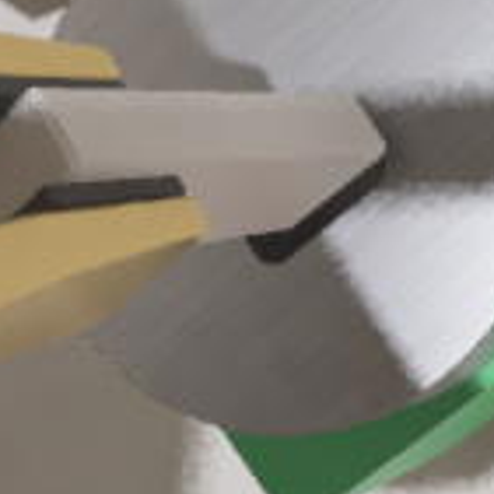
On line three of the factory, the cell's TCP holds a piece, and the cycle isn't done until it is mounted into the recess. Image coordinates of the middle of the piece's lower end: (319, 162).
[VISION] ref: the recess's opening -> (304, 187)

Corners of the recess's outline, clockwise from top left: (218, 200), (340, 99), (394, 173), (269, 274)
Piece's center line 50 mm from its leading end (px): (107, 178)
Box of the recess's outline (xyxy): [218, 99, 394, 274]
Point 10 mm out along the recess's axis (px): (278, 183)
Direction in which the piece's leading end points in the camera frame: [0.31, -0.02, 0.95]
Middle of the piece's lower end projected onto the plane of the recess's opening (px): (328, 164)
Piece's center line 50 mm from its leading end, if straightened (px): (158, 132)
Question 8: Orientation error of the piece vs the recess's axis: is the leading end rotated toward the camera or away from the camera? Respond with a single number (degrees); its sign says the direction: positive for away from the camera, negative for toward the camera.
-6
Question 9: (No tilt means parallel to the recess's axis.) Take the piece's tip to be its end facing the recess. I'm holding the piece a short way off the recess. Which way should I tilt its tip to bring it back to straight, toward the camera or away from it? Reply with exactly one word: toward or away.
away
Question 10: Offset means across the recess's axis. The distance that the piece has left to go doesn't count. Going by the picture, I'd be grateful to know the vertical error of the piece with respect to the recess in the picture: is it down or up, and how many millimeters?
Up, 3.8 mm
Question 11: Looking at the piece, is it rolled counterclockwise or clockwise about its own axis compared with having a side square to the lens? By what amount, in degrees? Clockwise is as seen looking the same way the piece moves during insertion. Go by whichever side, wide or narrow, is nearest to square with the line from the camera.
Counterclockwise, 31 degrees
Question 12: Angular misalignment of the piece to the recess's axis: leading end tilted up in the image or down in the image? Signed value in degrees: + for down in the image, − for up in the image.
-7
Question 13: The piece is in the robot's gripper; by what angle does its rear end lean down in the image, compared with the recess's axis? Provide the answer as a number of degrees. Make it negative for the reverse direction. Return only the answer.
7
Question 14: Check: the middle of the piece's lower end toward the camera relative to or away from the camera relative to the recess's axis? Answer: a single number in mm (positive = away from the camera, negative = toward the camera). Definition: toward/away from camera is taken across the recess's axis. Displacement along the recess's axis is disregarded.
-3.1
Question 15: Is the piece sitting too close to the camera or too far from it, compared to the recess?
Too close
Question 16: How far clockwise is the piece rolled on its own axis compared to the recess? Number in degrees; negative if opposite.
3
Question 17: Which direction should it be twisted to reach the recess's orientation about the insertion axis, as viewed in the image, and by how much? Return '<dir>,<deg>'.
counterclockwise,3
